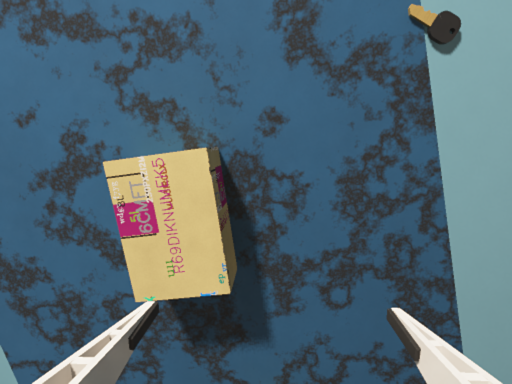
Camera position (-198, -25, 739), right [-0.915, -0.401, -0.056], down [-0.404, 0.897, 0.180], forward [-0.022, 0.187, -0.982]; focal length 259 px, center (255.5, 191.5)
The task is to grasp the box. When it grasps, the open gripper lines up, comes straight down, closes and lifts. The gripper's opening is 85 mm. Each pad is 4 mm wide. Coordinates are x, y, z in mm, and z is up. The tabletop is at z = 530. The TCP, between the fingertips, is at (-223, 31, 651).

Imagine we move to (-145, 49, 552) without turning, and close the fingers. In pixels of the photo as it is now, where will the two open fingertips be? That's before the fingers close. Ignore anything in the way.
(112, 206) and (222, 206)

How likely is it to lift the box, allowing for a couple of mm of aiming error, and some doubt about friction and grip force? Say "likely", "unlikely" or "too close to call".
too close to call

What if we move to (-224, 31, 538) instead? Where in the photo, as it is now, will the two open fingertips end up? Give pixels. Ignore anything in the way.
(219, 221) and (325, 222)

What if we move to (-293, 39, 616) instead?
(303, 329) and (471, 334)
